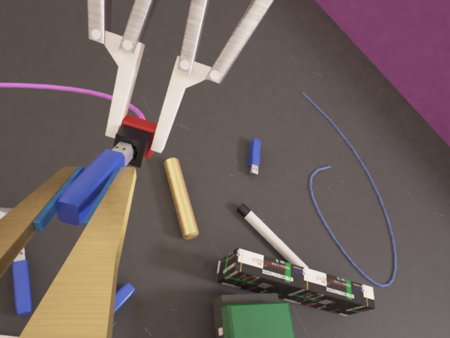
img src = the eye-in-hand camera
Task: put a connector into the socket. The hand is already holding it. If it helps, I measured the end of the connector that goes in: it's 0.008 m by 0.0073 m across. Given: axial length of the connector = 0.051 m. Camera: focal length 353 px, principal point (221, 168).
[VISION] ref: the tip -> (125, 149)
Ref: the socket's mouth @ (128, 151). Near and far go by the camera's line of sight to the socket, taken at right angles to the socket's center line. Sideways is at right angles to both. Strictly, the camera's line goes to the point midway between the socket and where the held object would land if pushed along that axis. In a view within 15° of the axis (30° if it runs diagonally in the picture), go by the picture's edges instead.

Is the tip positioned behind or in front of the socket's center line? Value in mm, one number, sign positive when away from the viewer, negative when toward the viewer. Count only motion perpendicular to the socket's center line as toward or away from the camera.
-1

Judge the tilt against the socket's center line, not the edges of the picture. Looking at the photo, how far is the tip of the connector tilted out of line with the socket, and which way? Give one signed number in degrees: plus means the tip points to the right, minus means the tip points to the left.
4.1°

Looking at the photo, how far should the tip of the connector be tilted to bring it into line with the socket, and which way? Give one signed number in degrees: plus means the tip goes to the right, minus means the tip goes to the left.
-4.1°

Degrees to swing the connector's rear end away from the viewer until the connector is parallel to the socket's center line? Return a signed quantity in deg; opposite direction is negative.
-6.9
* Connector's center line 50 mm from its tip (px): (69, 212)
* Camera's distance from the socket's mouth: 18.0 cm
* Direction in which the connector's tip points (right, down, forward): [0.18, -0.51, 0.84]
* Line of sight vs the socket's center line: 30.8°
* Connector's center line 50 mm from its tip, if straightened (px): (84, 207)
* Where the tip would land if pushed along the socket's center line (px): (125, 148)
